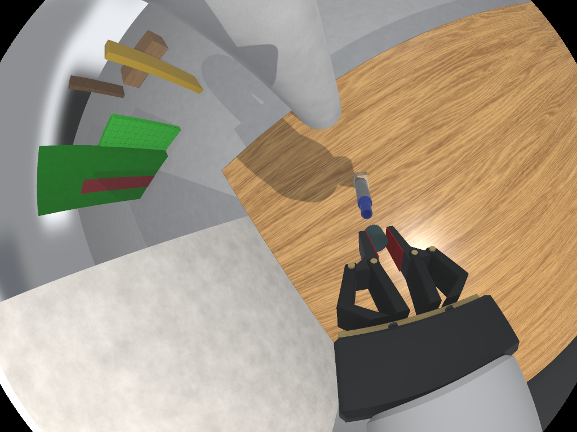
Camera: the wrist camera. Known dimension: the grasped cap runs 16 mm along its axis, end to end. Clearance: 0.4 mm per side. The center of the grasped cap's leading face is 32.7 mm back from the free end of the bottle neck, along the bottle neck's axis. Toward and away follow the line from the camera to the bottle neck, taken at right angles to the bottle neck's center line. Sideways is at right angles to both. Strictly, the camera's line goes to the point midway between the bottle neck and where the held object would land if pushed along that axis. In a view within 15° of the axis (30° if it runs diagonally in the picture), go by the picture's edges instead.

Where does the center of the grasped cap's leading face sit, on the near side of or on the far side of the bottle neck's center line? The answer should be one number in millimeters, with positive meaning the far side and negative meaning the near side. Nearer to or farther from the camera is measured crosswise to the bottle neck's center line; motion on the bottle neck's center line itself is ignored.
2.9
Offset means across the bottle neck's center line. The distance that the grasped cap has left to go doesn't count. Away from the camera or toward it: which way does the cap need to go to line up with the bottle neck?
toward
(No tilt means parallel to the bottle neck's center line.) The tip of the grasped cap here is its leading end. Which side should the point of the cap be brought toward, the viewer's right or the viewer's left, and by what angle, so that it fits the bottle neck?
The viewer's right, 12°
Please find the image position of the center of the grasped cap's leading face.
(372, 233)
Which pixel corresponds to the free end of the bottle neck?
(366, 214)
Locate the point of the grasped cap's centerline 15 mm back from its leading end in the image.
(377, 243)
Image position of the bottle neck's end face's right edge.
(372, 212)
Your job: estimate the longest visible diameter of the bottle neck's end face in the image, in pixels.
12 px
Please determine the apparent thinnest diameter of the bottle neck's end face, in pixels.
10 px
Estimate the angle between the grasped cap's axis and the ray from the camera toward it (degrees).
37°
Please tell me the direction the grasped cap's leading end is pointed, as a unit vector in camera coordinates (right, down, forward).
[0.05, -0.48, 0.87]
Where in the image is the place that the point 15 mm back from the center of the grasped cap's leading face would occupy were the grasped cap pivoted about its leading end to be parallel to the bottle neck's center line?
(374, 243)
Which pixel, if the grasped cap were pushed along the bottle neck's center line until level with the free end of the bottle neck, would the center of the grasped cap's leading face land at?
(369, 216)
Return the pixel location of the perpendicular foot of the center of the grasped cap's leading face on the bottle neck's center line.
(369, 231)
